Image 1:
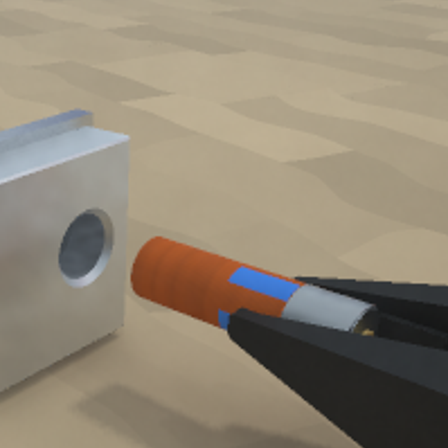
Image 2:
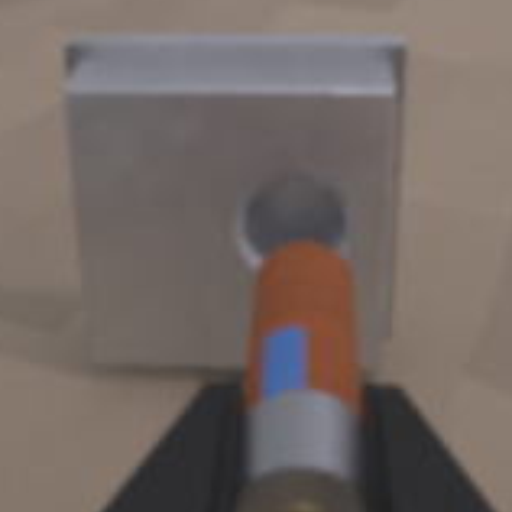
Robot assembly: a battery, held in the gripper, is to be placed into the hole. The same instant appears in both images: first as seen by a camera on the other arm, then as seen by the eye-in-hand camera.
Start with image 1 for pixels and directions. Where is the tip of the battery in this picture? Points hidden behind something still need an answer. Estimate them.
(150, 266)

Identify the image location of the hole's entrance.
(87, 248)

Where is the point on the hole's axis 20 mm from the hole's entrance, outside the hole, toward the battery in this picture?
(153, 272)

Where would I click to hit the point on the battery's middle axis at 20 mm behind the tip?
(225, 293)

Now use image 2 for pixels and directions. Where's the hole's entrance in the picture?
(294, 229)

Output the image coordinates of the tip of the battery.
(304, 283)

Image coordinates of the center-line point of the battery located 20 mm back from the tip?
(303, 360)

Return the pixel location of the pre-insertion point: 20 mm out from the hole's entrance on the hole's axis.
(292, 292)

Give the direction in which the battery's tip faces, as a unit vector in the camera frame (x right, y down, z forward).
[0.04, -0.43, 0.90]

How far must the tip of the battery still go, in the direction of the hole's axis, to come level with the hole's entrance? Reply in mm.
17.6 mm

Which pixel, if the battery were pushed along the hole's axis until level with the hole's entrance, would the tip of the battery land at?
(305, 229)

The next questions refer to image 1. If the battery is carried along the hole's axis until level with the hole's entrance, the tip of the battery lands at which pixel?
(92, 246)

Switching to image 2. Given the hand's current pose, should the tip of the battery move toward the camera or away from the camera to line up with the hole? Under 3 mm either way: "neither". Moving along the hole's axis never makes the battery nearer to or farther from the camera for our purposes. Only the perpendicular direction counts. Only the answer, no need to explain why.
neither

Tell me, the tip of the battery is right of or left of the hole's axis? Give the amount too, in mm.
1.7 mm right

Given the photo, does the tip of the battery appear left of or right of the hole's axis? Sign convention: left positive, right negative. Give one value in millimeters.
-1.7

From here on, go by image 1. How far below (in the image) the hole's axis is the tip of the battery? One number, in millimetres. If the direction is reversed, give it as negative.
-0.9
